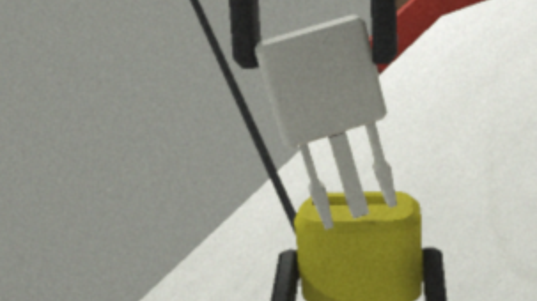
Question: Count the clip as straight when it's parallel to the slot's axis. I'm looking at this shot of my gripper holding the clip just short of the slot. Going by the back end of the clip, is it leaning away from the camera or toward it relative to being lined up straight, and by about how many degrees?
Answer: Toward the camera, 4.3°
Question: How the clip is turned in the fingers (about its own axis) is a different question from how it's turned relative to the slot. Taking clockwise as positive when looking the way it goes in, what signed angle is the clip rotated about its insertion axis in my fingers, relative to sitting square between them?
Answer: -16.0°
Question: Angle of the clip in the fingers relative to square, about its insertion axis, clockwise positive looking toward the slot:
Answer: -16.0°
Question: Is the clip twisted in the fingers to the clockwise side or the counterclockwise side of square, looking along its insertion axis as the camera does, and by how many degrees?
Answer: the counterclockwise side, 16.0 degrees
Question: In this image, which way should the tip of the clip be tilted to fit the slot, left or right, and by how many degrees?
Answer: Left, 11.6 degrees
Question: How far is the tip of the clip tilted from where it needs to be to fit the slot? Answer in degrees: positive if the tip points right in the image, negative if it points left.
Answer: +11.6°
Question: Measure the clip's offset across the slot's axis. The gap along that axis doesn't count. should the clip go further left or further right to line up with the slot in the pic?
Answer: further left
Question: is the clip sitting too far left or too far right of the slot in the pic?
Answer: too far right
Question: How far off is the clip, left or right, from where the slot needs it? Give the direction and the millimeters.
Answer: 1.7 mm right
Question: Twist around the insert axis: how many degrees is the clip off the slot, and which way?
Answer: 15.5°, counterclockwise
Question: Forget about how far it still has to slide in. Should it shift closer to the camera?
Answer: No
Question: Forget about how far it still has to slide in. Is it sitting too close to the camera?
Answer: Yes
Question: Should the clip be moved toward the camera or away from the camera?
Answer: away from the camera
